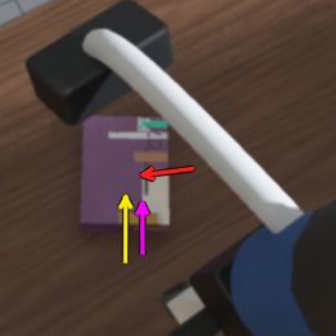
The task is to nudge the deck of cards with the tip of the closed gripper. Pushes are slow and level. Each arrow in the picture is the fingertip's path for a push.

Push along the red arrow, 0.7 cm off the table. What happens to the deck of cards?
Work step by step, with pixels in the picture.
The push goes from (192, 168) to (142, 175).
In the picture, it goes mostly left.
The center of mass is at (124, 174).
The push's line passes through the center of mass.
Pushing left, through the center of mass, slides it with almost no turn.
Answer: It slides along with almost no turn.
